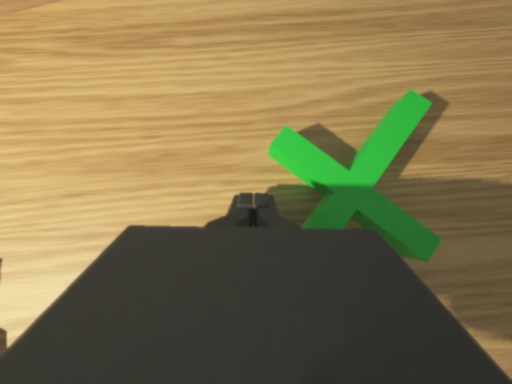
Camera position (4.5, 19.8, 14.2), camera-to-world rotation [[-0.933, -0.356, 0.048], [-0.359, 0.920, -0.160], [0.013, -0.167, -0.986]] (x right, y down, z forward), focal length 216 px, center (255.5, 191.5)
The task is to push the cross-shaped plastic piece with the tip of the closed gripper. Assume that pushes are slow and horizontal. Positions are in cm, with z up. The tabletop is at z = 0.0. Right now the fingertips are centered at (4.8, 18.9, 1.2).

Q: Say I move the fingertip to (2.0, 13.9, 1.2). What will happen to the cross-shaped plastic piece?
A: It slides, and turns clockwise by about 20° (seen from above).

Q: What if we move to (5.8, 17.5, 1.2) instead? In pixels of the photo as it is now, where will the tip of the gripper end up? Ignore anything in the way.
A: (246, 185)
